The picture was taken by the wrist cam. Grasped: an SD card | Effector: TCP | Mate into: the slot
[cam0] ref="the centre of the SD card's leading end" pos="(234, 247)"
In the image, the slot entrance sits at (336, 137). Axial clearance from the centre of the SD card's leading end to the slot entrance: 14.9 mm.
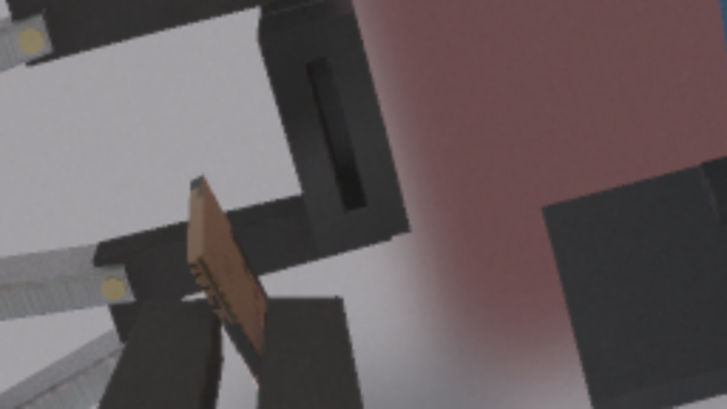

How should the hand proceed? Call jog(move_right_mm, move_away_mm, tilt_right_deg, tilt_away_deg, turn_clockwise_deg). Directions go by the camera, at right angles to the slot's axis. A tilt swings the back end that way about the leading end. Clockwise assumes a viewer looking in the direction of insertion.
jog(15.1, -11.9, -4, 4, 10)

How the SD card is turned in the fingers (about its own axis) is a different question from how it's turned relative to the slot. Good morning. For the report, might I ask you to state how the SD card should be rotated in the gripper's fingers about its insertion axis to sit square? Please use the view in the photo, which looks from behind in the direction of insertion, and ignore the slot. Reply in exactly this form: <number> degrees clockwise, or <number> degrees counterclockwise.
24 degrees clockwise

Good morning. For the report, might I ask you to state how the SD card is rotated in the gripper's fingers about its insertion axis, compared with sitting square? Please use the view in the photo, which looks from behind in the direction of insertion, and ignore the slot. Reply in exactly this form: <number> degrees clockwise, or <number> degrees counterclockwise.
24 degrees counterclockwise

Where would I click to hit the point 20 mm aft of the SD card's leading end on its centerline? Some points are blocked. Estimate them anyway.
(238, 301)

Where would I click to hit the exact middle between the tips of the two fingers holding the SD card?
(244, 331)

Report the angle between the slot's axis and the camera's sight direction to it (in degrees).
19

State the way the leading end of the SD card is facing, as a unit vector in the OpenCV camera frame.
[-0.10, -0.41, 0.91]

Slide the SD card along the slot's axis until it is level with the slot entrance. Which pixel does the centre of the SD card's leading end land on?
(238, 208)
